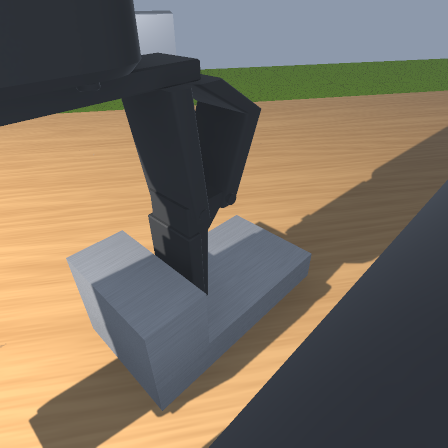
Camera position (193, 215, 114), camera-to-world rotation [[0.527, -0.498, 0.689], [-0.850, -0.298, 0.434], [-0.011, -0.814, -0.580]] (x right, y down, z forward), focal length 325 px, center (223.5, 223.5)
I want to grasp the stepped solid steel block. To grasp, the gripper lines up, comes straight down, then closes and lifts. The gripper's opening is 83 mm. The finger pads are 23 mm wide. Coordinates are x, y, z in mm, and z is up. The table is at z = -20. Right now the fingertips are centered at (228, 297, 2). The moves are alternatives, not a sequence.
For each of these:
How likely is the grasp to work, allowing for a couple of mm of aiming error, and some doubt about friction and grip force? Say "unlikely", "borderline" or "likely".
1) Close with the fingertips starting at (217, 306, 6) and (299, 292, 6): likely
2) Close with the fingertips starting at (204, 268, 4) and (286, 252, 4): borderline
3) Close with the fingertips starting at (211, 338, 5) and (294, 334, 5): unlikely
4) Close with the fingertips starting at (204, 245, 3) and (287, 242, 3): unlikely
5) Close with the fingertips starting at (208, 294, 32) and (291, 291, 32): unlikely
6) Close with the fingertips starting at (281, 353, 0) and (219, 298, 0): unlikely
